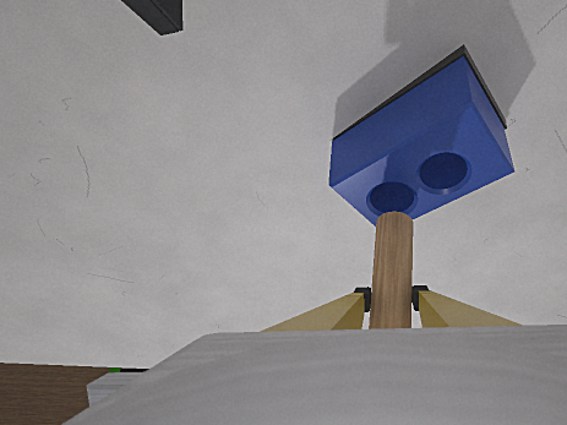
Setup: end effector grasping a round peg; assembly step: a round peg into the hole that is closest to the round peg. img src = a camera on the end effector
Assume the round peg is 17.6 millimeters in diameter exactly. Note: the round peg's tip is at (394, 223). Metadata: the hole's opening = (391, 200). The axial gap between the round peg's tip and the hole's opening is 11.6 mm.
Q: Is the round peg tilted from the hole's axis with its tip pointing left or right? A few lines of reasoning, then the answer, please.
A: Tip at (394, 223)
50 mm back along its center line: (390, 317)
If it were straight, that would be at (397, 315)
The difference has a component of 7.3 px left
At about 2.4 px/mm, that's 7.3 / 2.4 = 3.0 mm
Its tail end leans asin(3.0 / 50) = 3° that way, so its tip points right
=> Right
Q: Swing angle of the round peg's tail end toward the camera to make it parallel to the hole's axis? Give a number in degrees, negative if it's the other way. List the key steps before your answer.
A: If it were straight, the round peg would be seen about 49° from end-on
It's seen about 51° from end-on
Its tail end leans 51 - 49 = 2° away from the camera, so its tip points toward the camera
=> 2
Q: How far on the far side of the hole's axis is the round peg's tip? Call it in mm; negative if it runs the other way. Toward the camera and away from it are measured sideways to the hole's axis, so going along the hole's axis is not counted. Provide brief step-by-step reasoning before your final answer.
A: Tip at (394, 223), hole at (391, 200)
Gap along the axis ≈ 11.6 mm
Pushed straight in, it lands at (394, 205)
Its miss has a component of 4.8 px away from the camera
Scale that way ≈ 1.44 px/mm
Offset = 4.8 / 1.44 = 3.3 mm
=> 3.3
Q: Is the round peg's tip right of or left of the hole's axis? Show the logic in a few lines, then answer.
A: Tip at (394, 223), hole at (391, 200)
Gap along the axis ≈ 11.6 mm
Pushed straight in, it lands at (394, 205)
Its miss has a component of 2.1 px right
Scale that way ≈ 2.05 px/mm
Offset = 2.1 / 2.05 = 1.0 mm
=> Right
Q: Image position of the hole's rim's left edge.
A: (369, 201)
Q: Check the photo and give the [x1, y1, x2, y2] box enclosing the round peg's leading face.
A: [376, 211, 413, 234]
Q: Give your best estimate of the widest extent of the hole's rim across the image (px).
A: 45
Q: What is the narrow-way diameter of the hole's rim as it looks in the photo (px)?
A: 32
